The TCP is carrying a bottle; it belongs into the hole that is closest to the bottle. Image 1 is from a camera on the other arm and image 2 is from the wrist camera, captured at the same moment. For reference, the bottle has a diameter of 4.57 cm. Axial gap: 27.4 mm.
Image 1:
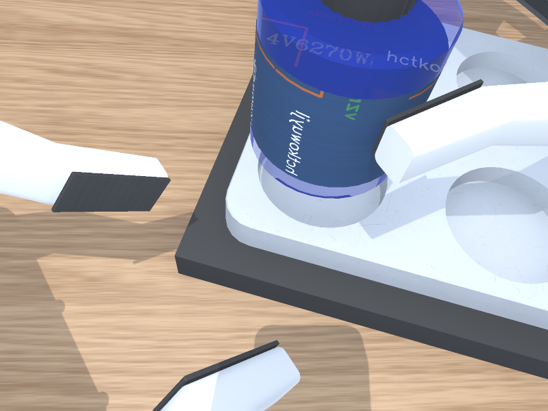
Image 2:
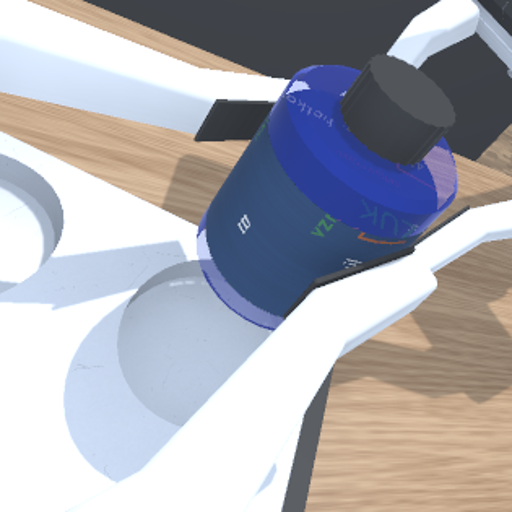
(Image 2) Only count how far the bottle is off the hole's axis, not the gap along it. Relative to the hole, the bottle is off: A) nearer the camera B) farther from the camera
B

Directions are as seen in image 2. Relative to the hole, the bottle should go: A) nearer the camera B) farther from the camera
A
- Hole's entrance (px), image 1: (323, 170)
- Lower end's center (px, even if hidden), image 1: (323, 139)
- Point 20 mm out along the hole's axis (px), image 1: (333, 135)
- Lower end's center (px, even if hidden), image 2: (280, 256)
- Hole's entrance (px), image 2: (216, 334)
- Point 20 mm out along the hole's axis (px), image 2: (247, 295)
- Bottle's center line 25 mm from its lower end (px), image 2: (326, 198)
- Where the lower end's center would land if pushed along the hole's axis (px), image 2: (237, 310)
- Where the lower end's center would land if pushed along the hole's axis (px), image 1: (310, 188)
